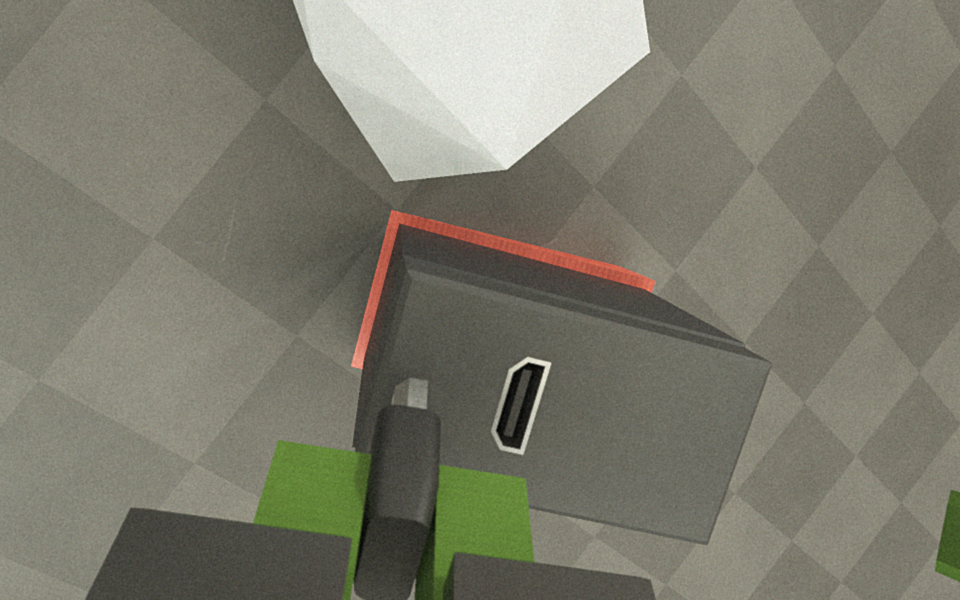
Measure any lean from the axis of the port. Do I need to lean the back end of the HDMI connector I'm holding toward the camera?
Yes.
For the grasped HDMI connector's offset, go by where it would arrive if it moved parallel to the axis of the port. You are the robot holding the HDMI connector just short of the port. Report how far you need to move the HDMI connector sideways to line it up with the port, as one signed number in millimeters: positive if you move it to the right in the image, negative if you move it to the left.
+17.2 mm
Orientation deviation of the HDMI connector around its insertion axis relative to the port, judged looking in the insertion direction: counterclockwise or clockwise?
counterclockwise
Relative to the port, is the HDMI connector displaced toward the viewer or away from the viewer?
Toward the viewer
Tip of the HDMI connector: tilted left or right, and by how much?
Right by 10°
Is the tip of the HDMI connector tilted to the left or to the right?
The tip is tilted to the right.
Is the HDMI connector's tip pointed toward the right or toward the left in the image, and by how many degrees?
Toward the right, 10°
